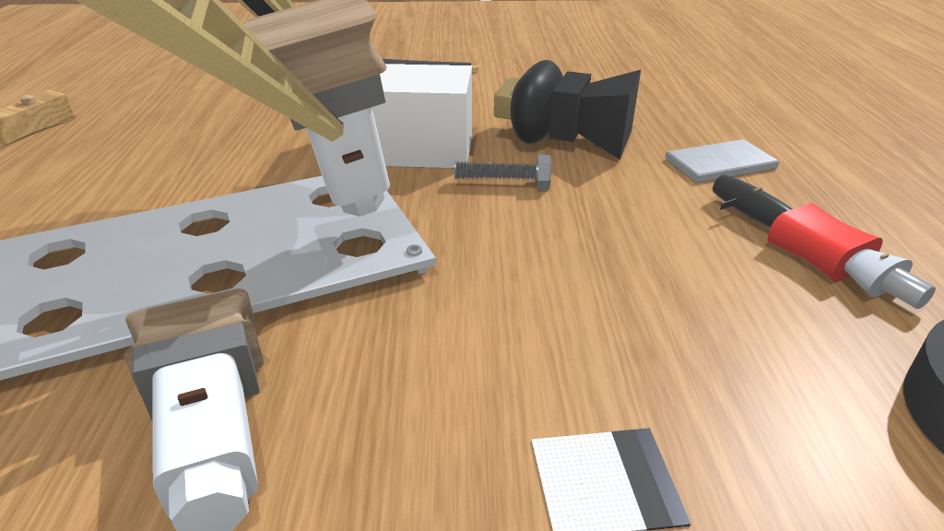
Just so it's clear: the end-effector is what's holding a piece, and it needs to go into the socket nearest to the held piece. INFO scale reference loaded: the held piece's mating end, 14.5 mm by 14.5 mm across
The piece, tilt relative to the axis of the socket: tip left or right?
right
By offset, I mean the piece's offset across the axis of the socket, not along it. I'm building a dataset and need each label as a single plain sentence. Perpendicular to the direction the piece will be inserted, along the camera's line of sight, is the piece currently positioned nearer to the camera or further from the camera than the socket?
It is positioned further from the camera.
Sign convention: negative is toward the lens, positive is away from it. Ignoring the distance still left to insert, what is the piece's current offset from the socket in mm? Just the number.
6
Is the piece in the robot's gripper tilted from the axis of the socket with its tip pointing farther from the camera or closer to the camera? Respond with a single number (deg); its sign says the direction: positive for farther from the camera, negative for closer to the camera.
13
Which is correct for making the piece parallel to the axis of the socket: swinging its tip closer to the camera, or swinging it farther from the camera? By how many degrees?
closer, 13°
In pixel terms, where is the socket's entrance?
[359, 242]
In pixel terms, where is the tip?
[362, 200]
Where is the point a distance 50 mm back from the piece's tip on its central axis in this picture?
[325, 72]
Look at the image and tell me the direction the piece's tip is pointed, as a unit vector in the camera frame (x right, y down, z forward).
[0.07, 0.64, 0.77]
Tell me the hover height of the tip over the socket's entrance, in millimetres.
12 mm
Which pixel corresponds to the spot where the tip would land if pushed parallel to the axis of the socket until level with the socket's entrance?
[365, 231]
